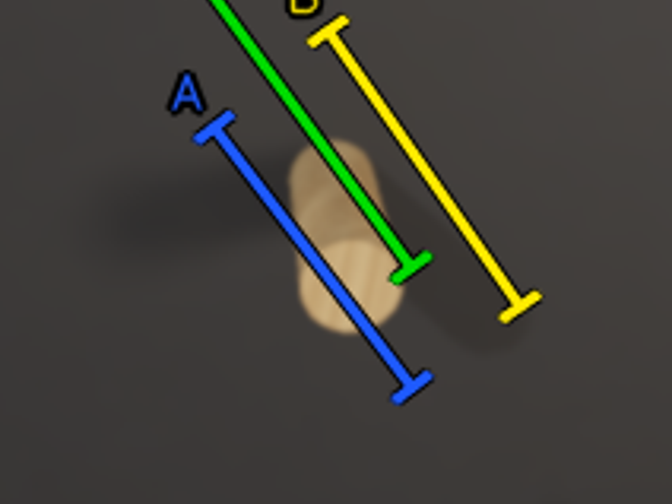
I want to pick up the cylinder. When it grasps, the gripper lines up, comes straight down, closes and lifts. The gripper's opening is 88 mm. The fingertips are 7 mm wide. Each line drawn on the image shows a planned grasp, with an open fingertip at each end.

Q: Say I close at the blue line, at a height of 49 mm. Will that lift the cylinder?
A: Yes.
